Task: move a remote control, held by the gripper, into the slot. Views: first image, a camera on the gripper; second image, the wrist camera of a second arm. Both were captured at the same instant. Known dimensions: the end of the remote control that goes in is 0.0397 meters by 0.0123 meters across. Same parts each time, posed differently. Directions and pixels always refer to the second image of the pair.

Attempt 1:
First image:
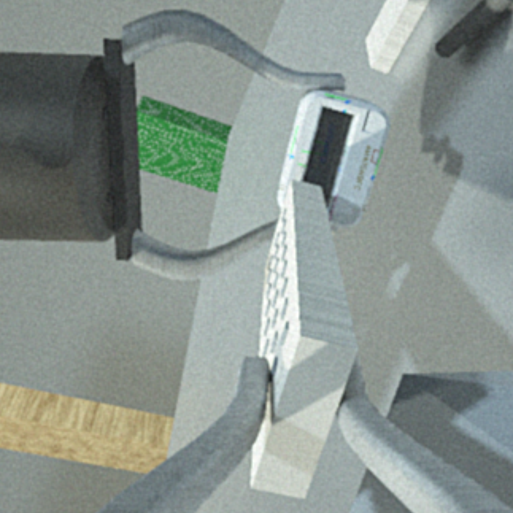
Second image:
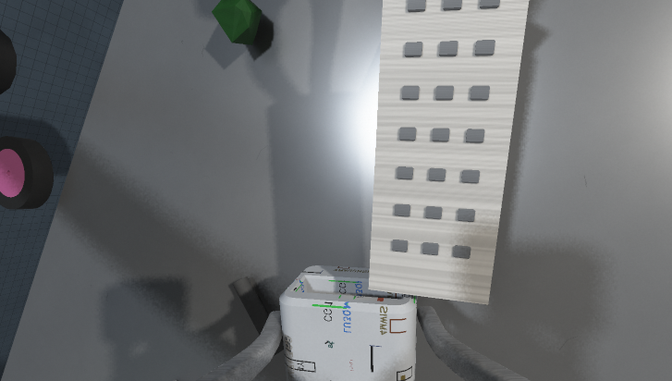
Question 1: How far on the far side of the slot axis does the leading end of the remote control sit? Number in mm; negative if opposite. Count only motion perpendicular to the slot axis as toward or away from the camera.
-9
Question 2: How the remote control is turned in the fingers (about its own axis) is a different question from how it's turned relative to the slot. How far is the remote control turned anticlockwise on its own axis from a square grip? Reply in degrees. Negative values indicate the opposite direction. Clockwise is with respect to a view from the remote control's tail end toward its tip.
-17
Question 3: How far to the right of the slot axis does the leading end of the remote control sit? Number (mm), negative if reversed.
+29
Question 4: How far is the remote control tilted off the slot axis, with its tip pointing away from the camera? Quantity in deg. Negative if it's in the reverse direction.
-2
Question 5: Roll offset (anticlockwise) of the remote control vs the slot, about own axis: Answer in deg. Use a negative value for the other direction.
-1
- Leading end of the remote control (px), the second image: [426, 289]
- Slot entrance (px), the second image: [349, 286]
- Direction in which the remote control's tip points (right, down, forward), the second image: [-0.04, 0.98, 0.21]

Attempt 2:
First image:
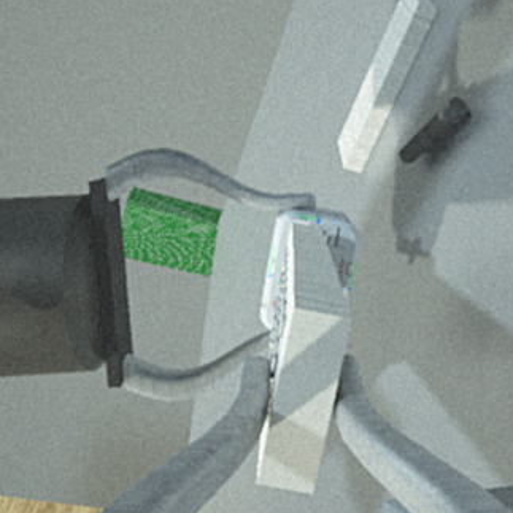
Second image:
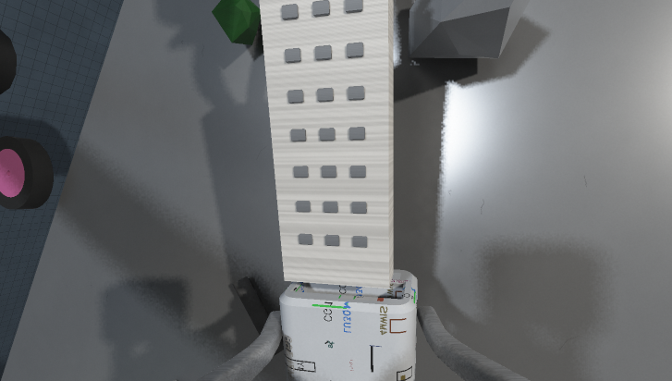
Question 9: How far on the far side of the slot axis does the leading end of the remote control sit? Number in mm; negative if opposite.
-2
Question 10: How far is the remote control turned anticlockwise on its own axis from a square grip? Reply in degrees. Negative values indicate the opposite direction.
-12
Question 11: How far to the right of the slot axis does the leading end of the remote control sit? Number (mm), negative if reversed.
-4
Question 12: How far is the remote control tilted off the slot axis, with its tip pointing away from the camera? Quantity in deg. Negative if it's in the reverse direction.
+1
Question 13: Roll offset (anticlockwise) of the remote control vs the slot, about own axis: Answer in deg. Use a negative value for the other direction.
-1
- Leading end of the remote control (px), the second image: [339, 277]
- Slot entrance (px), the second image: [349, 286]
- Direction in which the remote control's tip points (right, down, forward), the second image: [0.03, 0.97, 0.26]
